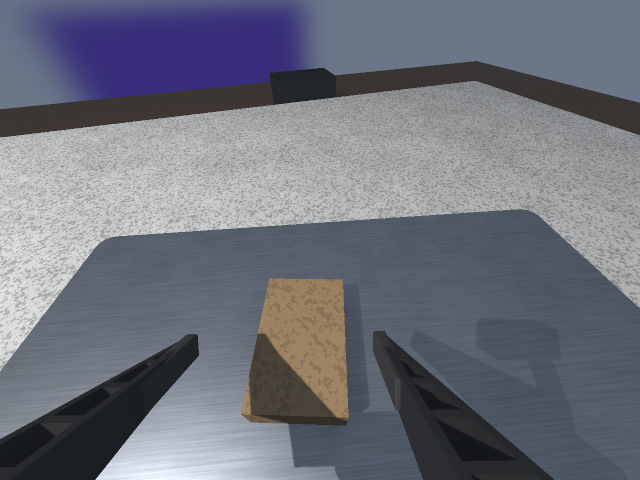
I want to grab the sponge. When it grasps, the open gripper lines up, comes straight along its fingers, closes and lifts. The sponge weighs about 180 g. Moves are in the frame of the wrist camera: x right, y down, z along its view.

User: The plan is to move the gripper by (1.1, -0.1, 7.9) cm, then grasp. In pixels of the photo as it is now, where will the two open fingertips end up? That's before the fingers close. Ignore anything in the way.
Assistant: (253, 307) and (367, 304)

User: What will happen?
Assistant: It's held firmly, and lifts cleanly.

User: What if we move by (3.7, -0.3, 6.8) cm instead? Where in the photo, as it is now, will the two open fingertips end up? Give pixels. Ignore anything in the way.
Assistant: (279, 309) and (399, 306)

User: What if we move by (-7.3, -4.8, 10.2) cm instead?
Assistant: (176, 255) and (279, 252)
